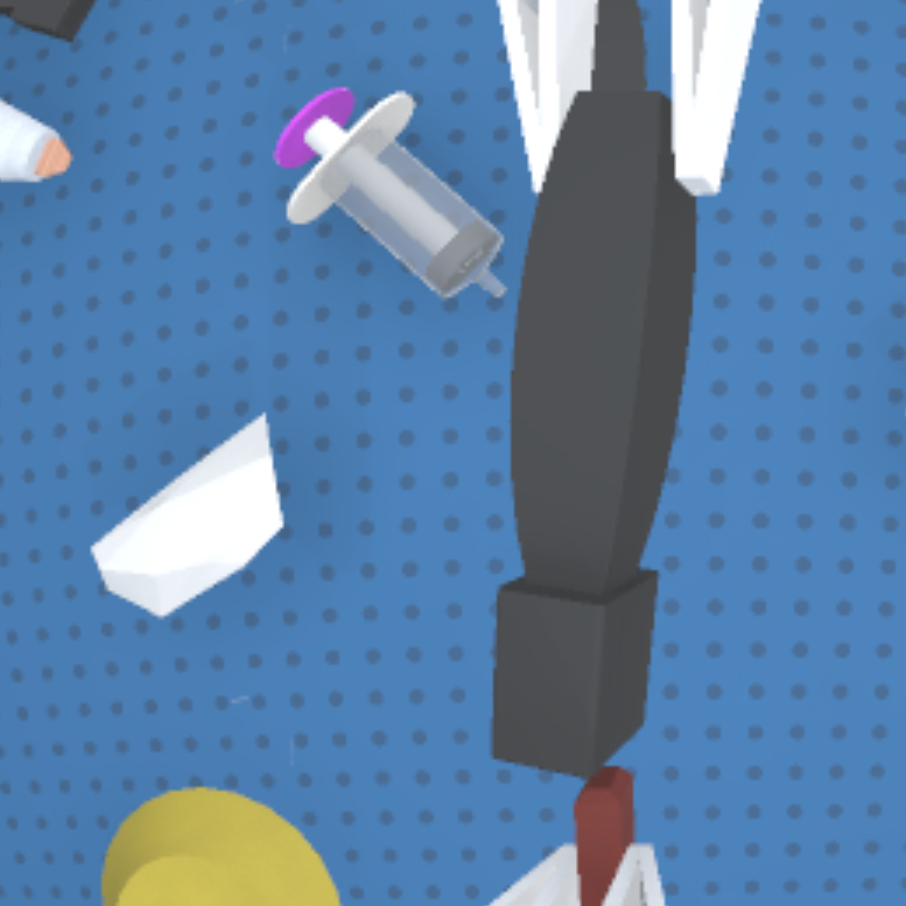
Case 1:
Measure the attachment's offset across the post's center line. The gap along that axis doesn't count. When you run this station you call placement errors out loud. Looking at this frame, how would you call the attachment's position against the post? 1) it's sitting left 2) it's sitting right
1
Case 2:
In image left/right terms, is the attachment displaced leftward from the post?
Yes
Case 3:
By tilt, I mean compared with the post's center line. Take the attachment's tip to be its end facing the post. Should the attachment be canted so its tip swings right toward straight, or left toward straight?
Right
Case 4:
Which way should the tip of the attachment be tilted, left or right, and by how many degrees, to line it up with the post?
Right, 6 degrees
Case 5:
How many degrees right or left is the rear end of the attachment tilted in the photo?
6° right.
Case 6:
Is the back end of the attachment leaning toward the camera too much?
Yes
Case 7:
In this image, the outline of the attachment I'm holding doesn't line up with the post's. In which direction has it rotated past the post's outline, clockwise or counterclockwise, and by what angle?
Clockwise, 12°.
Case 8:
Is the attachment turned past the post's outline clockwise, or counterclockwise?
clockwise
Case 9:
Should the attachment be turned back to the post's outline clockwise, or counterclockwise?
counterclockwise
